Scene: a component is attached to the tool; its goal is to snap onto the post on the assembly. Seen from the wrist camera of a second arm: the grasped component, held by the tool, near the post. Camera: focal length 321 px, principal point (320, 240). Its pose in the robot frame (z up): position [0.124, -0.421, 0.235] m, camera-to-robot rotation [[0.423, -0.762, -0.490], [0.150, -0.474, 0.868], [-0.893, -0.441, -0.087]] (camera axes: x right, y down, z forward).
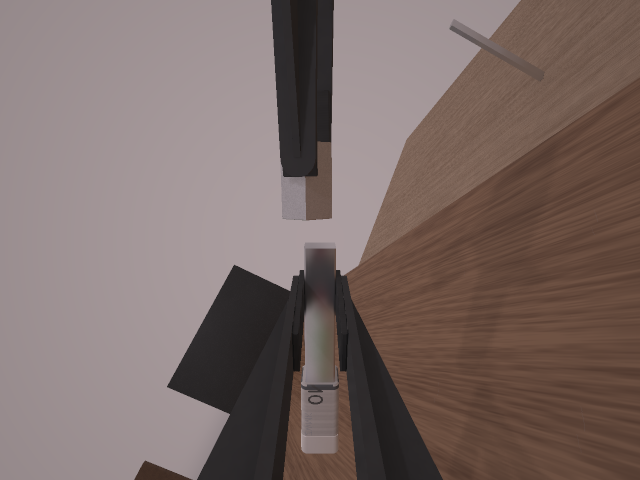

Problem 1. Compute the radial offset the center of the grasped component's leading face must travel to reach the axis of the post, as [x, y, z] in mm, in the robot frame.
[11.6, -24.5, -5.1]
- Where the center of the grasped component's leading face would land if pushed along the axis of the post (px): (308, 234)
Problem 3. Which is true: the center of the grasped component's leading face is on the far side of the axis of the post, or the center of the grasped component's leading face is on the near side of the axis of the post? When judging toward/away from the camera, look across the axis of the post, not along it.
Far side
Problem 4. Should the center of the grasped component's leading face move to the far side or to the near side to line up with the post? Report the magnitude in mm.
Near side, 27.0 mm
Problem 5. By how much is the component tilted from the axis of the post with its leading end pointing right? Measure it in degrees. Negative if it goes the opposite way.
+1
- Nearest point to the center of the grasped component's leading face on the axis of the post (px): (319, 225)
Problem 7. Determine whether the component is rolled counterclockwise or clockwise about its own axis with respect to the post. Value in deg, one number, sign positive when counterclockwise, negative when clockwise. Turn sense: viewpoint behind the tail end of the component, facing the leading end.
-2
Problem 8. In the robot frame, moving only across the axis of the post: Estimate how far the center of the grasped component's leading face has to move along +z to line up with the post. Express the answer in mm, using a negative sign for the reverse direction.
-5.1
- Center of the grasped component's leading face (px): (308, 217)
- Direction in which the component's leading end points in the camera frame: [0.01, 0.98, 0.18]
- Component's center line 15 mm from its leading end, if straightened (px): (307, 186)
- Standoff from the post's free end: 8.3 mm
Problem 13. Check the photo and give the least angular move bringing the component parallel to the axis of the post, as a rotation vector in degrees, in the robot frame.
[0, 1, 0]
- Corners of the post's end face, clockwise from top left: (305, 242), (334, 242), (336, 248), (303, 248)
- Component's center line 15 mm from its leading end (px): (307, 186)
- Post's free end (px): (319, 245)
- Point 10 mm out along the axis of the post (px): (319, 220)
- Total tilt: 1°
